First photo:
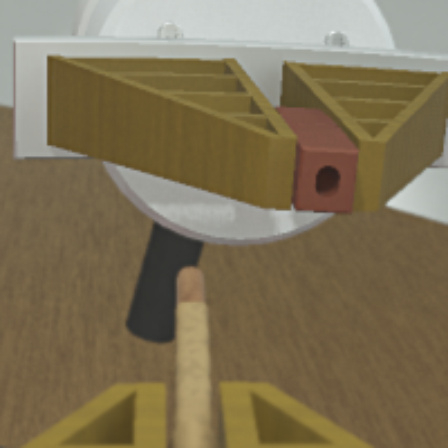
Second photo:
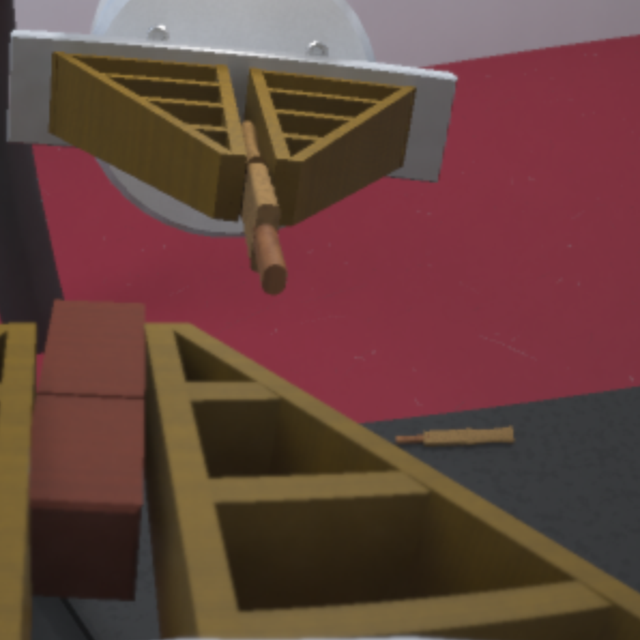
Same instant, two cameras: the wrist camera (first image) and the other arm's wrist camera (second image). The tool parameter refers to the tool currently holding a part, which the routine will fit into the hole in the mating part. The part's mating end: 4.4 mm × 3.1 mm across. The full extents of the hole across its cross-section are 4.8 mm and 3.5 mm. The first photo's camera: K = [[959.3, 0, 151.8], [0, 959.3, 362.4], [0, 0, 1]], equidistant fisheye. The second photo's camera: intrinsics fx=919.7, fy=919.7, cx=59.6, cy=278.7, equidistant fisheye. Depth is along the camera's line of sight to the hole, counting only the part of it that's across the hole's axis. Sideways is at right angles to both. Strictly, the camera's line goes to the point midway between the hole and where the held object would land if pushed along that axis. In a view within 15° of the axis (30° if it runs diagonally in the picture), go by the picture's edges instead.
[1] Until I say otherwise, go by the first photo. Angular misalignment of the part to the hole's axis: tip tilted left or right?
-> right

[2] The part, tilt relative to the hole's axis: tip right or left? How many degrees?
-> right, 4°
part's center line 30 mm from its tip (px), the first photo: (192, 430)
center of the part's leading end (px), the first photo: (190, 282)
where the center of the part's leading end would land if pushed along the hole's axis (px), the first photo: (181, 213)
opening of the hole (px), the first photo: (327, 181)
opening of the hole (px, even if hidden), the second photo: (99, 343)

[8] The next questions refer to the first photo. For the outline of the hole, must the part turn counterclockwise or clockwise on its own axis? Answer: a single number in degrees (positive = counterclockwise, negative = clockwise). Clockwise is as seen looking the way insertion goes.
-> -3

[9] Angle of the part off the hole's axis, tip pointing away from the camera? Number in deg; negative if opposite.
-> -3

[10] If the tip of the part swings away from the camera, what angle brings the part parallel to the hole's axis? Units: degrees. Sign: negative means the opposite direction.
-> 3
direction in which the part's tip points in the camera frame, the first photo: [0.03, -0.52, 0.85]

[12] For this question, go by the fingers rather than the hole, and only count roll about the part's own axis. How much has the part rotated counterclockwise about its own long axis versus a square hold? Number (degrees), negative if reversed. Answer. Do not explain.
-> 0
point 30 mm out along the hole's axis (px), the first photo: (375, 255)
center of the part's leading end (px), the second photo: (274, 279)
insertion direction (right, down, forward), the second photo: [-0.09, 0.46, -0.88]
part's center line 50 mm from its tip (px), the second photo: (248, 168)
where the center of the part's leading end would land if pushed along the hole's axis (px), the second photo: (304, 400)

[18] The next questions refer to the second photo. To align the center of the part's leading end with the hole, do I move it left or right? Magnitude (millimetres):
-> left, 19.6 mm

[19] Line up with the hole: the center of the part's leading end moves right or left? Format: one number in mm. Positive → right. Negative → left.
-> -19.6
